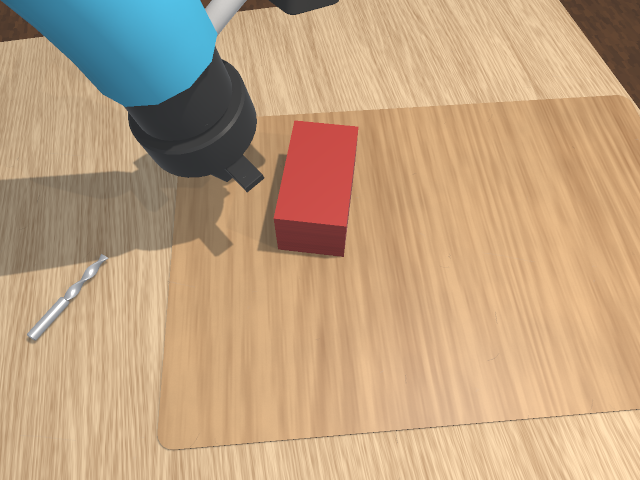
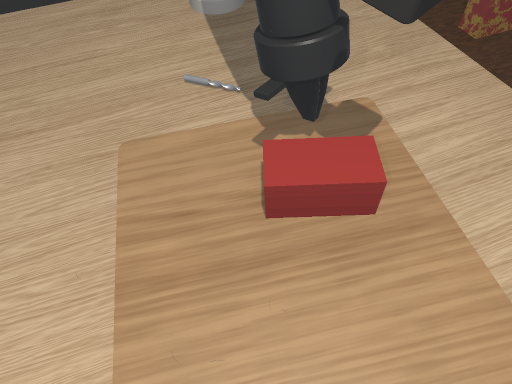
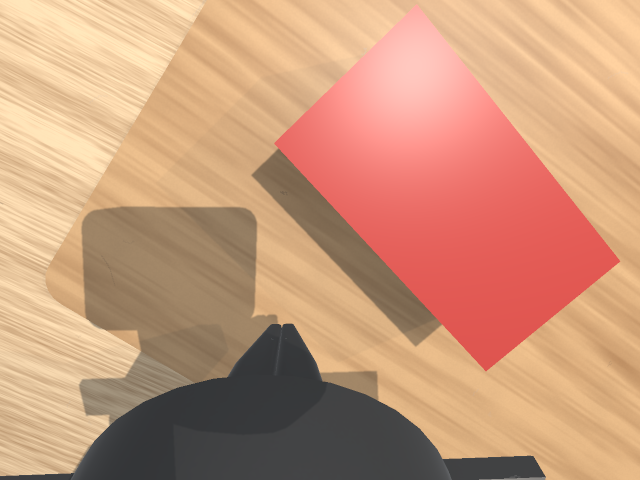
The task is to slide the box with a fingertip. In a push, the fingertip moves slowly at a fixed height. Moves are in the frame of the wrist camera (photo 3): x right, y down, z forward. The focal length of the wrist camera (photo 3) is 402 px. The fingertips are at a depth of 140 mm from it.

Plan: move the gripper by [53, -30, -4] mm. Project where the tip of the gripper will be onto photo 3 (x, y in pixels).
[437, 253]

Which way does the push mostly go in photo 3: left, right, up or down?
right

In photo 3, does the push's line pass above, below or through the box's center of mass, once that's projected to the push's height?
Below it

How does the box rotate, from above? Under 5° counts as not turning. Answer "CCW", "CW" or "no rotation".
CCW
